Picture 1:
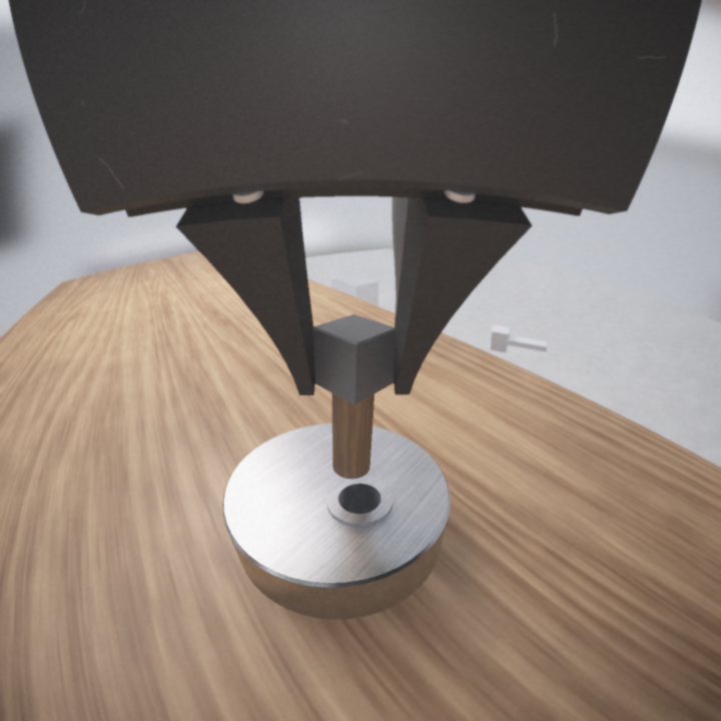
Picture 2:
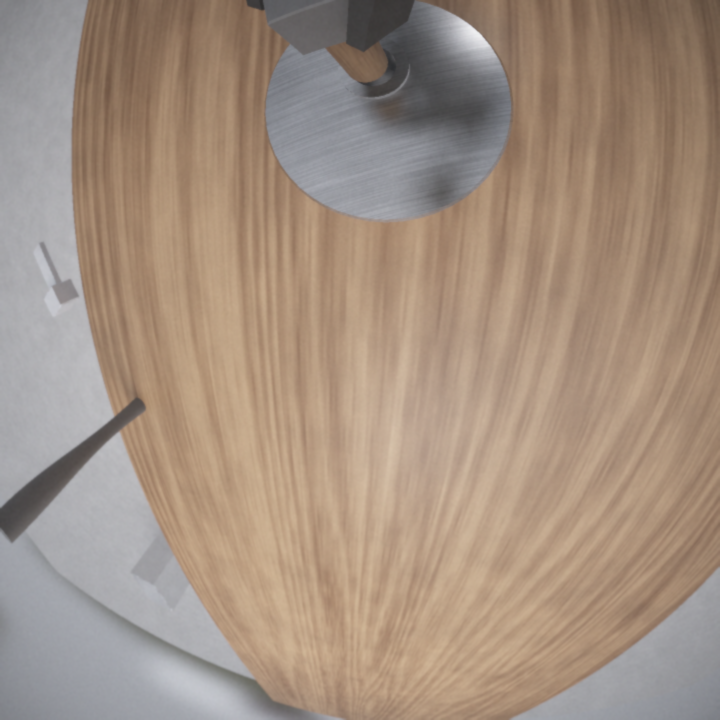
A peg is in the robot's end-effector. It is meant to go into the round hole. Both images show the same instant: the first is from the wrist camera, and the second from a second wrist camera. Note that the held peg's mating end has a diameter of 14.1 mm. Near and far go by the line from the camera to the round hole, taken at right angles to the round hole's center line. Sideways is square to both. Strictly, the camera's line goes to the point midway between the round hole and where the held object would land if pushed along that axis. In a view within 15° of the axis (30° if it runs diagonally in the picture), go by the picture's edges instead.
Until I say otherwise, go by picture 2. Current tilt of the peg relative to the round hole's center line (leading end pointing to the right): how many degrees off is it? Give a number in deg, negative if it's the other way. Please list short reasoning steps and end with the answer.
Leading end at (366, 64)
30 mm back along its center line: (339, 25)
If it were straight, that would be at (343, 27)
The difference has a component of 2.1 px to the left
At about 3.86 px/mm, that's 2.1 / 3.86 = 0.5 mm
Its top leans asin(0.5 / 30) = 1° that way, so its leading end points to the right
=> 1
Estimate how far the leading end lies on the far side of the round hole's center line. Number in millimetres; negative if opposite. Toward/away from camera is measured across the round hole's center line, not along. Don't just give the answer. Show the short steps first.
Picture 2: leading end at (366, 64), round hole at (372, 66)
Picture 1: leading end at (351, 466), round hole at (359, 498)
Let g be the gap along the axis, d the offset away from picture 2's camera, and s the offset to the right in picture 2
s ≈ -1.6 mm
In picture 2 it looks 1.6 mm out along the axis: 0.39 g + 0.92 d + 0.01 s = 1.6
In picture 1 it looks 12.2 mm out along the axis: 0.69 g - 0.37 d - 0.63 s = 12.2
Solving: g = 14.0 mm, d = -4.2 mm
=> -4.2
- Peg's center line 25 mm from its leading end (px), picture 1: (352, 411)
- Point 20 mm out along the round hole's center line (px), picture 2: (361, 46)
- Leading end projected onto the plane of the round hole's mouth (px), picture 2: (373, 76)
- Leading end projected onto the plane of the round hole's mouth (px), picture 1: (352, 491)
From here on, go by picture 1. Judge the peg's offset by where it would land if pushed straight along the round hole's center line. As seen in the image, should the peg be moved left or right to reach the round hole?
Right
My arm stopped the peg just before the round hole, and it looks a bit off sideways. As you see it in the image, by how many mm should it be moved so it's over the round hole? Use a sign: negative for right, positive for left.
-2.8 mm
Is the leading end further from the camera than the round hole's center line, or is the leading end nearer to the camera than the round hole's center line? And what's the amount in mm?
3.6 mm further
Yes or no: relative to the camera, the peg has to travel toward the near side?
Yes
